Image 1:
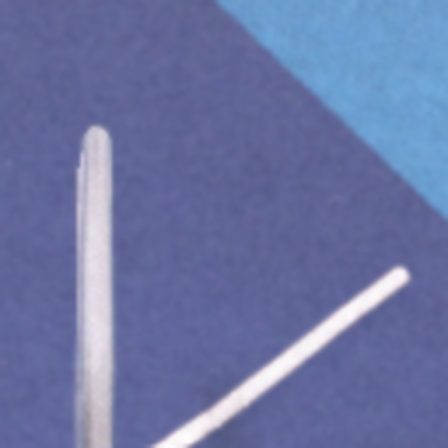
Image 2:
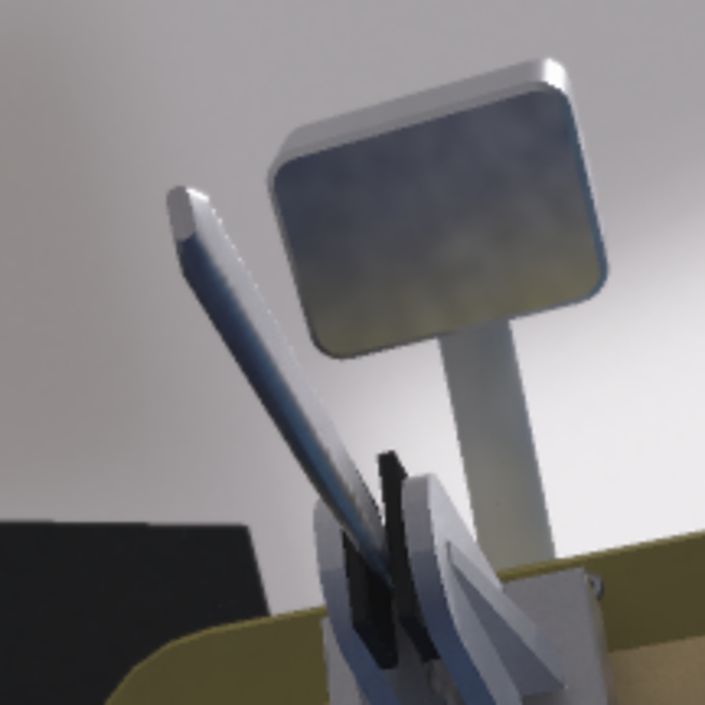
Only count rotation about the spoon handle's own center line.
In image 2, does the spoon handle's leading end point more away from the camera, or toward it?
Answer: toward
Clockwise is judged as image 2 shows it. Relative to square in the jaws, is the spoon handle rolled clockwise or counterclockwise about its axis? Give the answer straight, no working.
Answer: counterclockwise
